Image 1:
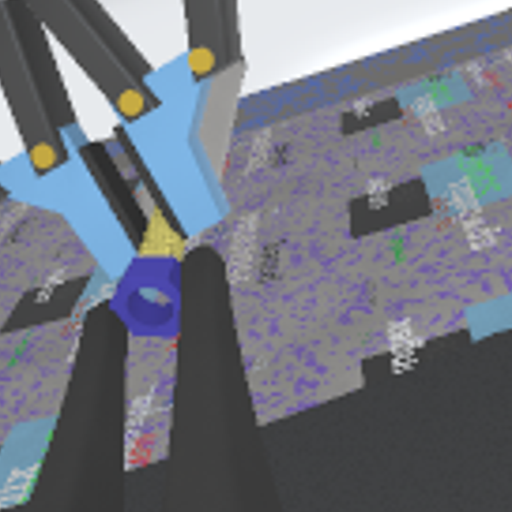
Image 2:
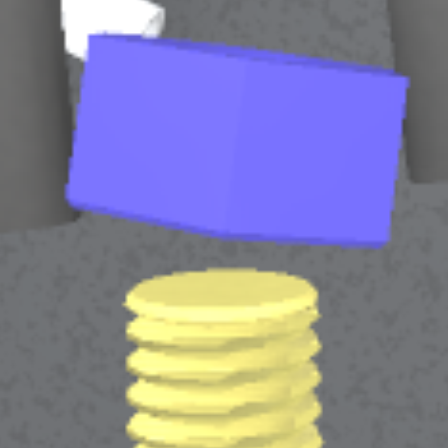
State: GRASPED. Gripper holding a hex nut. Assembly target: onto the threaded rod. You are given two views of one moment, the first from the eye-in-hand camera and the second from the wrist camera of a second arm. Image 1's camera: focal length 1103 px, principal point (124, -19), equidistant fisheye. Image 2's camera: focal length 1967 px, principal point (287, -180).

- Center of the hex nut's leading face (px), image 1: (159, 285)
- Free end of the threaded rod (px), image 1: (155, 269)
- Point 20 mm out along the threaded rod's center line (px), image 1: (138, 324)
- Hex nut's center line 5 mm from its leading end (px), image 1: (152, 301)
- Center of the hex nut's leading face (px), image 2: (228, 217)
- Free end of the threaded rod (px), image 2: (221, 288)
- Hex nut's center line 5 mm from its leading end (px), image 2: (244, 96)
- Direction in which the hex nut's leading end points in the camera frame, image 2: [-0.13, 0.99, -0.09]
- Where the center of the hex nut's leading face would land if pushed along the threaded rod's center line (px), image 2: (229, 278)
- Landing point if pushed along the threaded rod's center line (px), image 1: (160, 278)
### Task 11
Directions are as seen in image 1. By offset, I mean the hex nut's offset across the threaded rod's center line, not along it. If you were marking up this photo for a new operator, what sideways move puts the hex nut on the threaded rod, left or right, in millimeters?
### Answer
Left, 1.3 mm
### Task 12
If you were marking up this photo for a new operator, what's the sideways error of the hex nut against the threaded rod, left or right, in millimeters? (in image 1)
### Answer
Right, 1.3 mm
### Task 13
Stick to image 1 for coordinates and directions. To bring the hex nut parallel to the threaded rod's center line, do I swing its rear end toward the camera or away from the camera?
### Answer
Toward
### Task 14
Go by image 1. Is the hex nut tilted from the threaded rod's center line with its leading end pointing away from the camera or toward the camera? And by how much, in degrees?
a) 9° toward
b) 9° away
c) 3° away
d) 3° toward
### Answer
a
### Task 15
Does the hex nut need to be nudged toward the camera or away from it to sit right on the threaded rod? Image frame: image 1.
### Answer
Toward it
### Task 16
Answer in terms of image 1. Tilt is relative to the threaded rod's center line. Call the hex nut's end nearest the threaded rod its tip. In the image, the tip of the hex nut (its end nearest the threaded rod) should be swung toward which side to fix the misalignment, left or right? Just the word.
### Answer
left
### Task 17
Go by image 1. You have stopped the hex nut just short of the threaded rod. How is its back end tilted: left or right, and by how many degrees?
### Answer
Left, 3°
